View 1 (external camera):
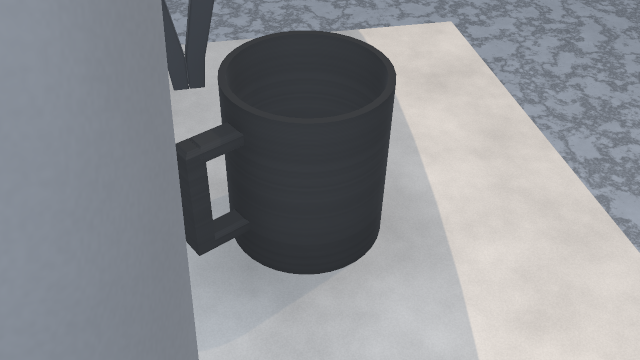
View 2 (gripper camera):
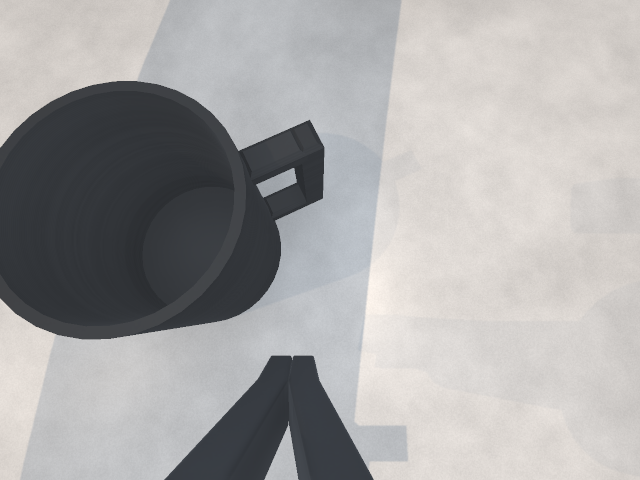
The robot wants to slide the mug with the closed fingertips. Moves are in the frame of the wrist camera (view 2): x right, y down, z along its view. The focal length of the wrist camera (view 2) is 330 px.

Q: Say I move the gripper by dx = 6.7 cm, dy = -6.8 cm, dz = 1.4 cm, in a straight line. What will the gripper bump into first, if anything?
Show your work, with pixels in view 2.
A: Path of the gripper's tip: [292, 377] to [460, 196]
Height above the table: 5.5 cm to 5.5 cm
Nothing is in the way.
Answer: Nothing

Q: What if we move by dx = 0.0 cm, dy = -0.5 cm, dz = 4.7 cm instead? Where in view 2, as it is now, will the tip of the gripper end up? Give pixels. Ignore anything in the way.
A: [300, 330]
